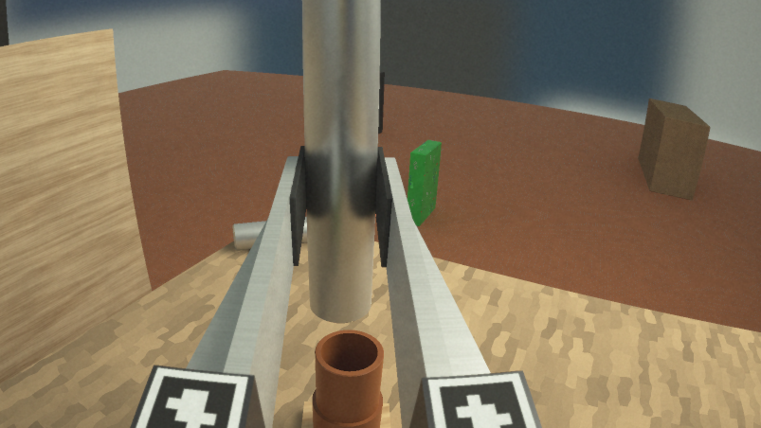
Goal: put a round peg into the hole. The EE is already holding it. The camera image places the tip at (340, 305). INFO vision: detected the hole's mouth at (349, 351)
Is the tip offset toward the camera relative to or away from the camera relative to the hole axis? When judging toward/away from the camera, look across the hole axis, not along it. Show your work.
Tip at (340, 305), hole at (349, 351)
Gap along the axis ≈ 28.2 mm
Pushed straight in, it lands at (339, 355)
Its miss has a component of 4.1 px toward the camera
Scale that way ≈ 1.53 px/mm
Offset = 4.1 / 1.53 = 2.7 mm
=> Toward
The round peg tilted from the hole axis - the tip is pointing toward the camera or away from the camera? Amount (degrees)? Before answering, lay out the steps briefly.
If it were straight, the round peg would be seen about 52° from end-on
It's seen about 52° from end-on
Its top leans 52 - 52 = 0°
=> 0 degrees
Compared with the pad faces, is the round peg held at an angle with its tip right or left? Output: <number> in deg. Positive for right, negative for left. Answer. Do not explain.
1
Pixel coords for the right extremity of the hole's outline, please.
(377, 351)
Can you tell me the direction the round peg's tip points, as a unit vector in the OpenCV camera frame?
[0.00, 0.93, 0.36]
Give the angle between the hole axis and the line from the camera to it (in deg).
46 degrees
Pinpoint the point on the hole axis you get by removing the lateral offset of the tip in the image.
(351, 302)
